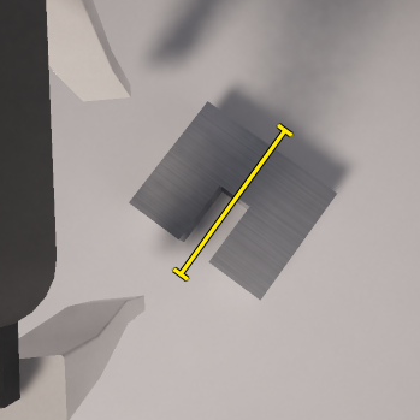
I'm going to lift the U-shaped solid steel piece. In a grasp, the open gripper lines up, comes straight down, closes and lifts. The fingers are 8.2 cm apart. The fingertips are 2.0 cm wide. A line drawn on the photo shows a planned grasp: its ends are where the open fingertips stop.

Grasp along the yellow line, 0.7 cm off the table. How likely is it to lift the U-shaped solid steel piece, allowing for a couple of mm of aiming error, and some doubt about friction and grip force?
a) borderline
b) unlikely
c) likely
c
